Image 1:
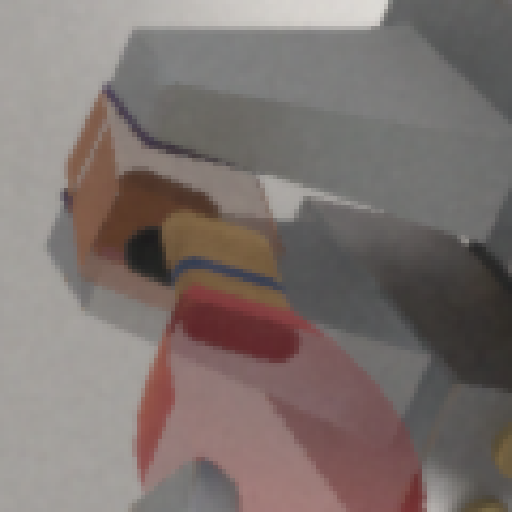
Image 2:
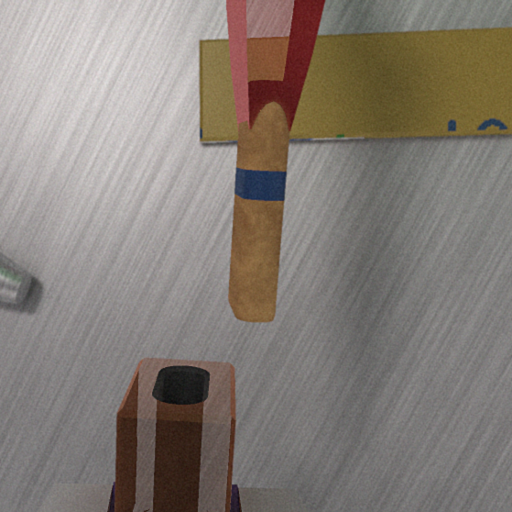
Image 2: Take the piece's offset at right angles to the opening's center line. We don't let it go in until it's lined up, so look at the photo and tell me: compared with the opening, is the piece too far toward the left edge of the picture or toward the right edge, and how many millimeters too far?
Toward the right edge, 5 mm
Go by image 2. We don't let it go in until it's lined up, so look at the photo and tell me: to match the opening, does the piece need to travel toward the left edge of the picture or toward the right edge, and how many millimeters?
Toward the left edge, 5 mm
